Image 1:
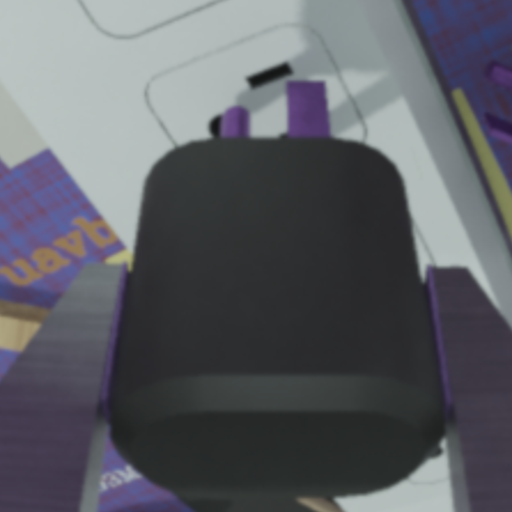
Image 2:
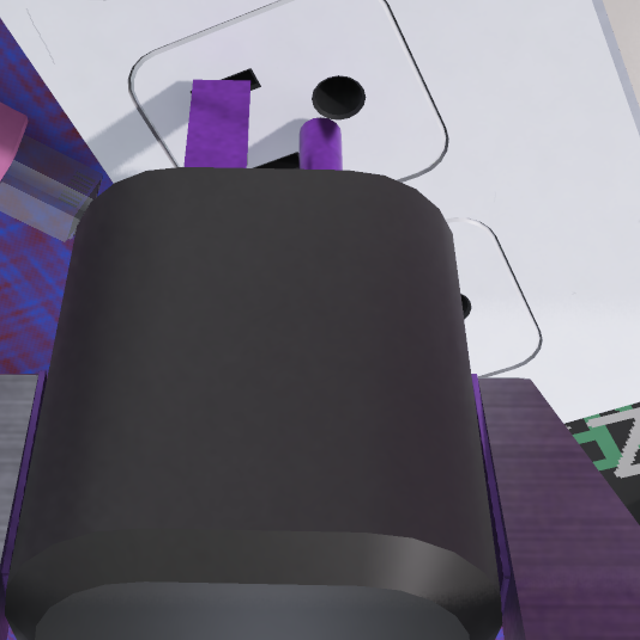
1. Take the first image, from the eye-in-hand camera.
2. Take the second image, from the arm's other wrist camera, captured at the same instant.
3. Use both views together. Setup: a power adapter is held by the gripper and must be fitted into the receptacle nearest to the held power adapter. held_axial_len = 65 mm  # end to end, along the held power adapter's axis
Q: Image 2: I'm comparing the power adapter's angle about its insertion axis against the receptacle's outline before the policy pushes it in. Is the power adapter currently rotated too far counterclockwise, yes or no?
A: No.

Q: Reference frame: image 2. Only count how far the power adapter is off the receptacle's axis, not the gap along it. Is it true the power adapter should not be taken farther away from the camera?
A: Yes

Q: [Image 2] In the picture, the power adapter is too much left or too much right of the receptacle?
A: Too much left
